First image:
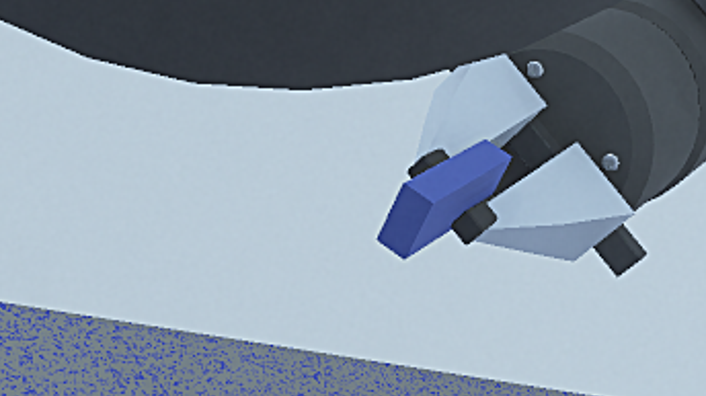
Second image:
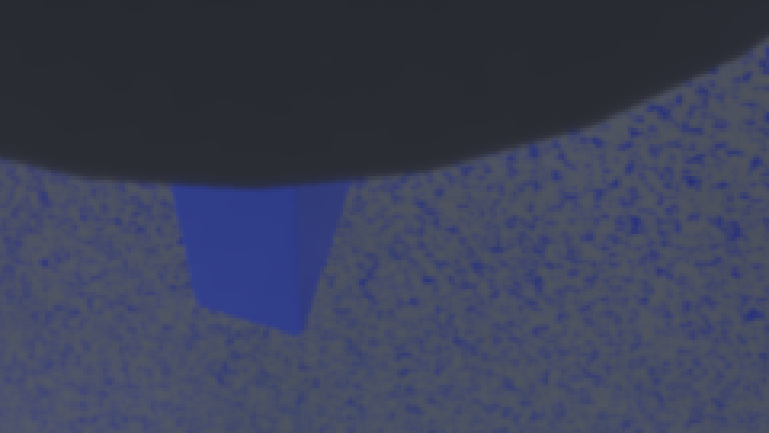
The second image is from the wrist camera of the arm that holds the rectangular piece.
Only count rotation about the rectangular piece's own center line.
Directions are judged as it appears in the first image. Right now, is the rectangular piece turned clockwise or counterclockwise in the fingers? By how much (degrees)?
Counterclockwise, 18 deg

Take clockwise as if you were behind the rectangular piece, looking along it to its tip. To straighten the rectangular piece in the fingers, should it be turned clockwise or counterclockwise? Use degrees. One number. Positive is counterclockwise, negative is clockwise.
18

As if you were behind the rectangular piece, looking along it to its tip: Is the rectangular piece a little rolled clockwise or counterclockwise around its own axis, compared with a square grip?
Clockwise

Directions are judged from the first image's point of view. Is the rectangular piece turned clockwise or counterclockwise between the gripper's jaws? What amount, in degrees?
Counterclockwise, 18 deg
